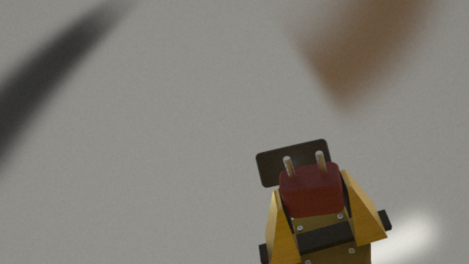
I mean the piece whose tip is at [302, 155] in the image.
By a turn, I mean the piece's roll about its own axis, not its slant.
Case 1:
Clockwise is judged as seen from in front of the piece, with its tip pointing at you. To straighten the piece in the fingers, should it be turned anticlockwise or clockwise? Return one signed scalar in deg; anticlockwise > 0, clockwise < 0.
+11

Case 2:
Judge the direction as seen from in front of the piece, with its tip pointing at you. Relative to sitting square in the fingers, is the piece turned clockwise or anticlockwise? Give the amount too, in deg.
Clockwise, 11°
